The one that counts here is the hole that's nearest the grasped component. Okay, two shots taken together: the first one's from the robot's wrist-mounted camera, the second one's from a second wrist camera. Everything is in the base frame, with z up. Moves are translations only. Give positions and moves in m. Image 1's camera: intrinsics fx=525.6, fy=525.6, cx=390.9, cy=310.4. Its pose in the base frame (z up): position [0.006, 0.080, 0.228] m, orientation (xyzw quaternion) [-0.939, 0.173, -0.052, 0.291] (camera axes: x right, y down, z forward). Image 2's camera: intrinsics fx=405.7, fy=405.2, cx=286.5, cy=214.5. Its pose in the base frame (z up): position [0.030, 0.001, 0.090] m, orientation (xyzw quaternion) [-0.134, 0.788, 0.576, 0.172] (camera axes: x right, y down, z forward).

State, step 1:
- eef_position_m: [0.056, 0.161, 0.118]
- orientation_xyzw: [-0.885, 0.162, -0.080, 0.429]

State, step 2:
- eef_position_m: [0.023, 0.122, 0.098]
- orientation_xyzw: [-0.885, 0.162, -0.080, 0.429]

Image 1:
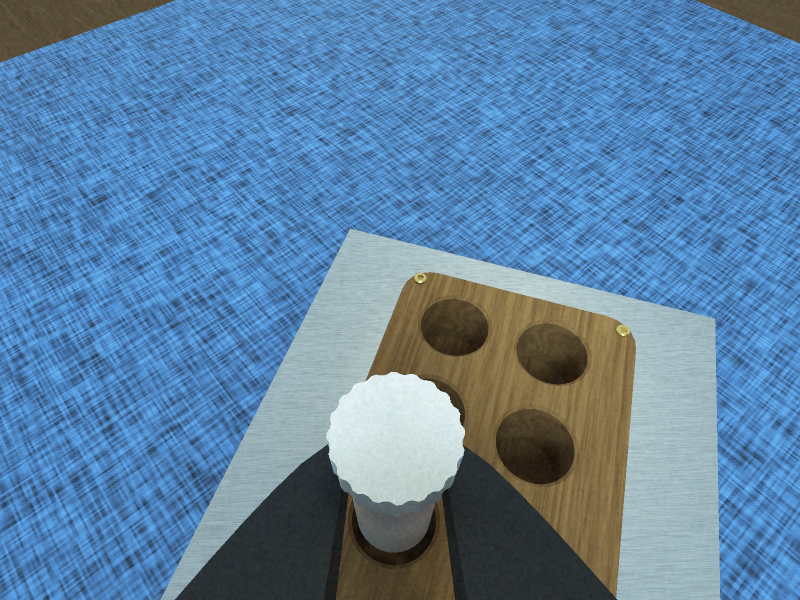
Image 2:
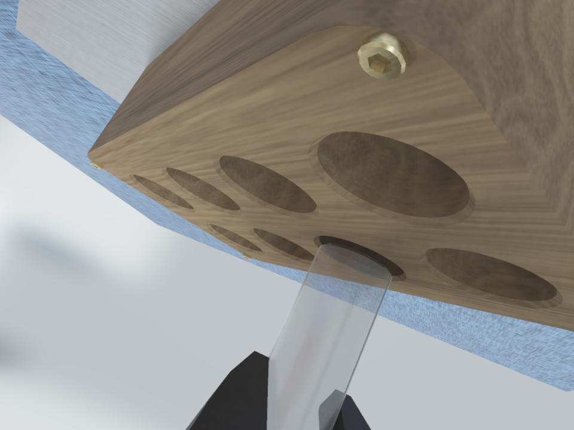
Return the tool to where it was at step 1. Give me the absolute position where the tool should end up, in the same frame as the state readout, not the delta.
[0.056, 0.161, 0.118]
